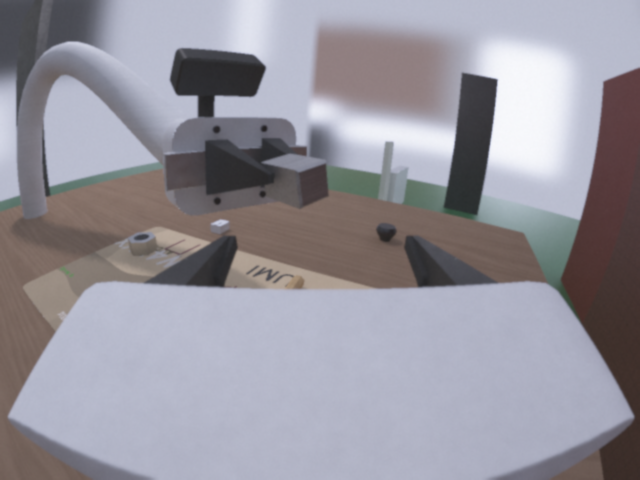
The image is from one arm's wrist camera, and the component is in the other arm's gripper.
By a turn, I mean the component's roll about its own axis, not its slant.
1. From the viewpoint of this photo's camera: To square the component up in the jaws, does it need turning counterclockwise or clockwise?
Clockwise
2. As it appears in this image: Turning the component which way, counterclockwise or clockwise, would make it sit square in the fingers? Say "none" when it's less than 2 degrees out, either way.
Clockwise
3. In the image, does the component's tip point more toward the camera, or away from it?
Toward
